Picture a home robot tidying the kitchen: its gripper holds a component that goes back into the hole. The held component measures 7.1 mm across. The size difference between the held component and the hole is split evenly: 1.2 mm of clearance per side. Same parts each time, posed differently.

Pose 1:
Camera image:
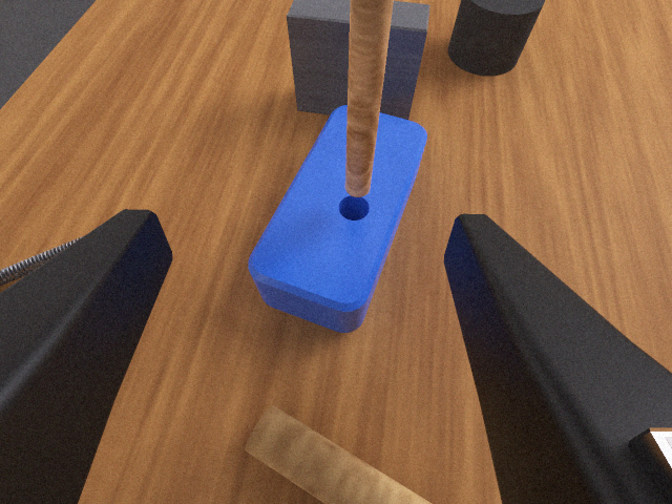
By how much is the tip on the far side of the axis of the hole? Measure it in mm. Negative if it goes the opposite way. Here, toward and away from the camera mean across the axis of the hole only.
-0.3

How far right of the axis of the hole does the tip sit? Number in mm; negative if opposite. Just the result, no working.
0.6

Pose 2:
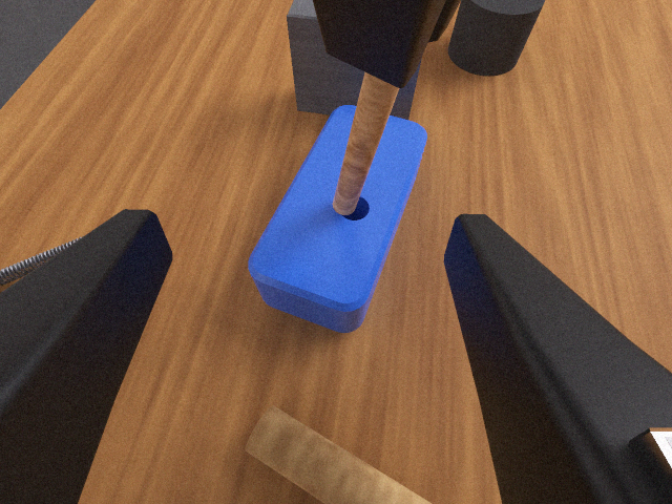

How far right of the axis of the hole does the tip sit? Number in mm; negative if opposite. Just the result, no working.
-3.1

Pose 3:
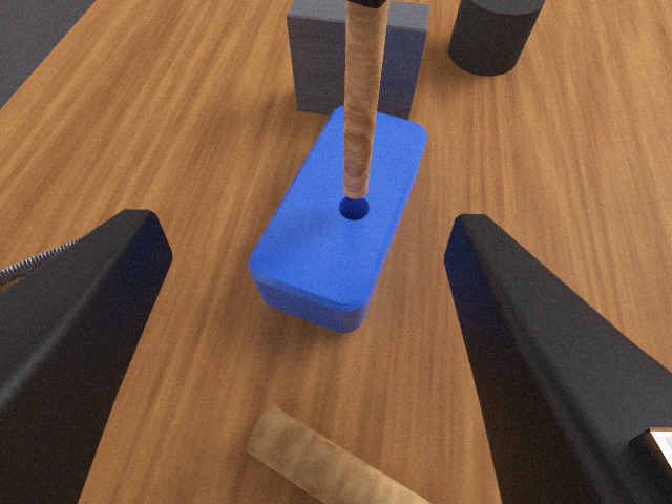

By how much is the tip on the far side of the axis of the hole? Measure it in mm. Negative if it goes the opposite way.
0.0

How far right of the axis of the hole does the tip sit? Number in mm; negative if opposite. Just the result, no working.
0.0

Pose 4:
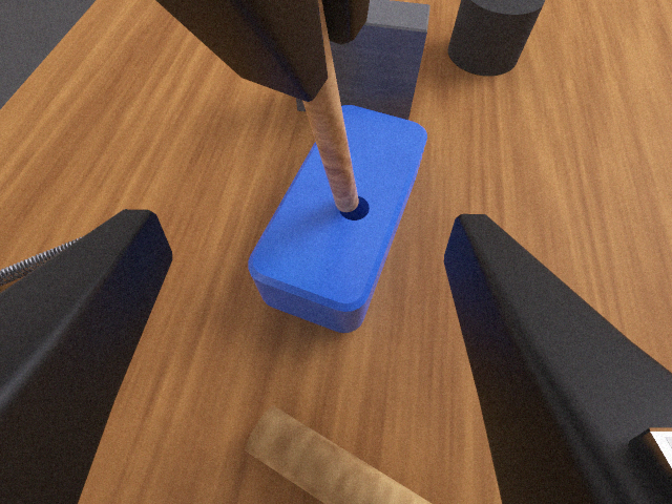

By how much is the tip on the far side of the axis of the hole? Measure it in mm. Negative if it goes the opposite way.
0.8

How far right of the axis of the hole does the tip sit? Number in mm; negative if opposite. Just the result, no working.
-2.2

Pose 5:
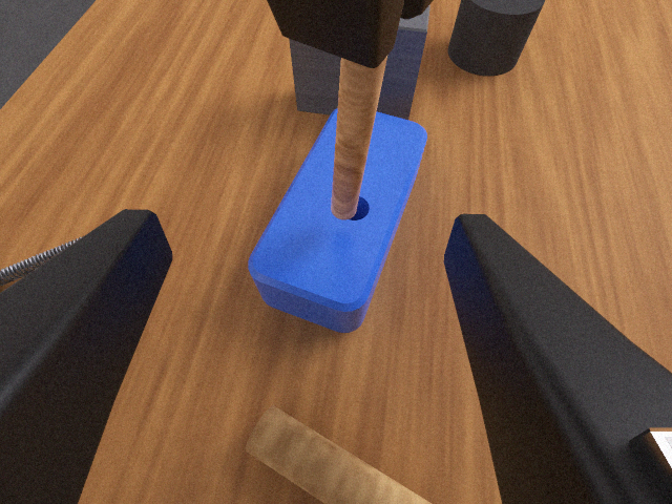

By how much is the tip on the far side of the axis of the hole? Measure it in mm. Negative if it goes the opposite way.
-6.9

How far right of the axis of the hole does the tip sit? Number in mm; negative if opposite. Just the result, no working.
-3.0

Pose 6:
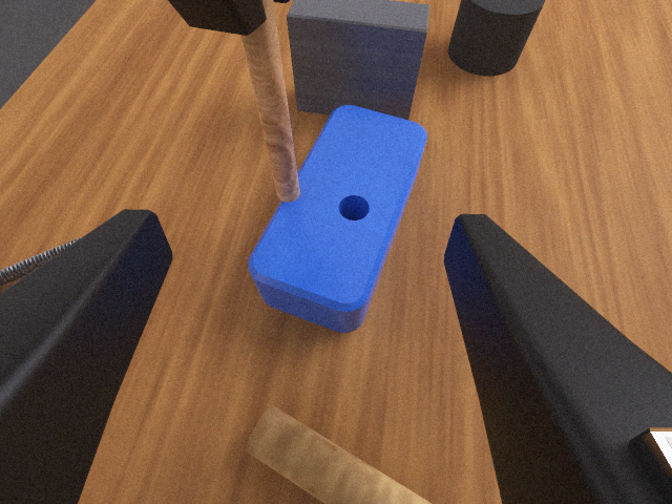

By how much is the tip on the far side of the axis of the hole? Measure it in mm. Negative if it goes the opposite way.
6.9

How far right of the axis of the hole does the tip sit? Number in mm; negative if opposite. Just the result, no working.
-19.9
